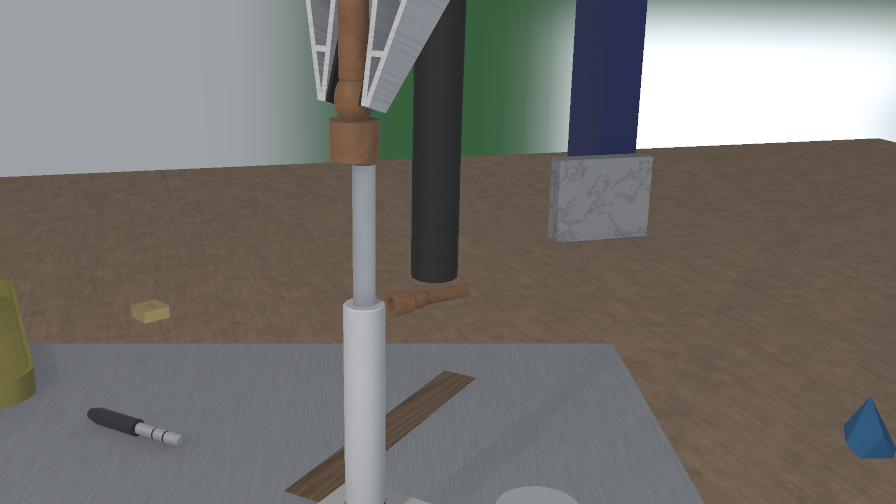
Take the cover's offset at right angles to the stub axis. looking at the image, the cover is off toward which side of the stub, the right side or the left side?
the left side
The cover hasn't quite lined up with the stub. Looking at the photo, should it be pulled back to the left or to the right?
It should be pulled back to the right.
